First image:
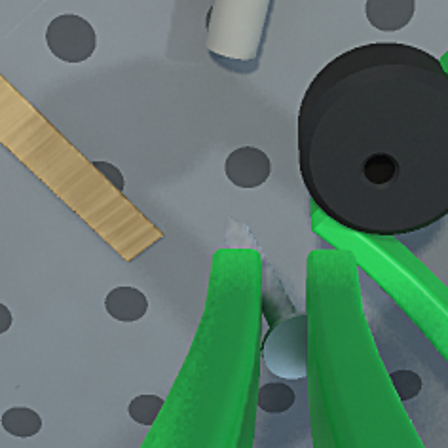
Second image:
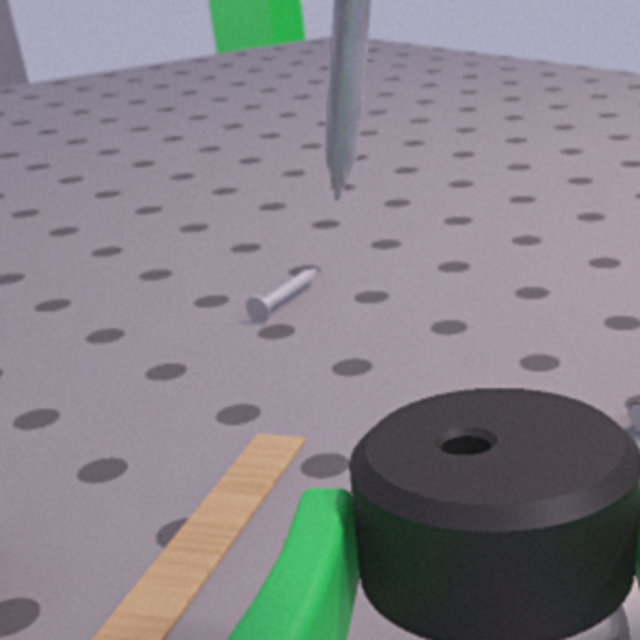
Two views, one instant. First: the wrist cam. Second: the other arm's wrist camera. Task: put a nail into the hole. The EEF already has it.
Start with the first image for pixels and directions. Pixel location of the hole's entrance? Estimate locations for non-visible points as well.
(379,171)
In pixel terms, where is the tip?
(228,217)
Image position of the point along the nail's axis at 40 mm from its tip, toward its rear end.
(285,322)
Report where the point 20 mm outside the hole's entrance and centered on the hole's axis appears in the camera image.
(389,209)
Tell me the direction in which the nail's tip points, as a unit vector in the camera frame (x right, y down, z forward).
[-0.28, -0.41, 0.87]
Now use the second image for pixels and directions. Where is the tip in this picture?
(337,199)
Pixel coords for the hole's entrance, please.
(465,440)
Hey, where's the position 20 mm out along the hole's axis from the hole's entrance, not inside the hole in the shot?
(461,303)
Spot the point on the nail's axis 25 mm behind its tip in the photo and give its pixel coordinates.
(350,28)
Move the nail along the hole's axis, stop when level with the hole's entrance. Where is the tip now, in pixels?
(352,371)
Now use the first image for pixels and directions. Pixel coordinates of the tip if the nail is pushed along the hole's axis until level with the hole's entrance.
(235,163)
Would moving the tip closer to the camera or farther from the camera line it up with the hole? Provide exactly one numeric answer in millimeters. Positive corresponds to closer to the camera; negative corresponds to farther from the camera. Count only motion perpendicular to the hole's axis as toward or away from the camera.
-4
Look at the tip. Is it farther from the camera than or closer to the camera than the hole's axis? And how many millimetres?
Closer, 4 mm
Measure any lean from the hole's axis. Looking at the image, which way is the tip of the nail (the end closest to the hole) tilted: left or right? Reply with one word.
left
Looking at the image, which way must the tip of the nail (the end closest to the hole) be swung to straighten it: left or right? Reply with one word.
right
